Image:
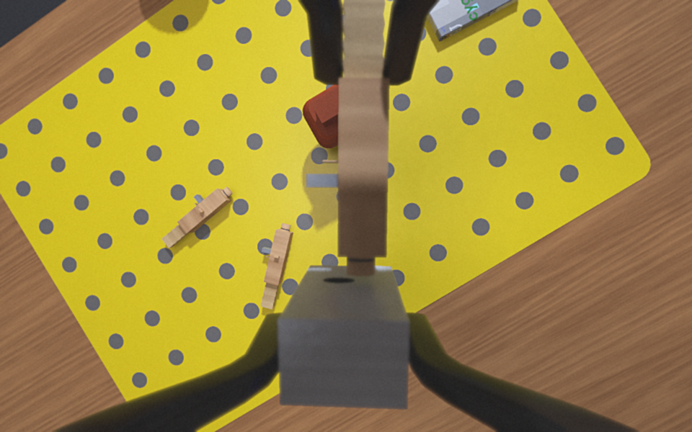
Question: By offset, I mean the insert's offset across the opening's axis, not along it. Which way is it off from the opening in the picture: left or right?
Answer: Right
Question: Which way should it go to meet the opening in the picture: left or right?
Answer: Left
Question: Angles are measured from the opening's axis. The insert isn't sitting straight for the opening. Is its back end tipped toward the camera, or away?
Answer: Away
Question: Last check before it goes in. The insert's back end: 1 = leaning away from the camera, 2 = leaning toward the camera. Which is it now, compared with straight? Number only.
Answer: 1
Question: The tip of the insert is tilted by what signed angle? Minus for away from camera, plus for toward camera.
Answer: +2°
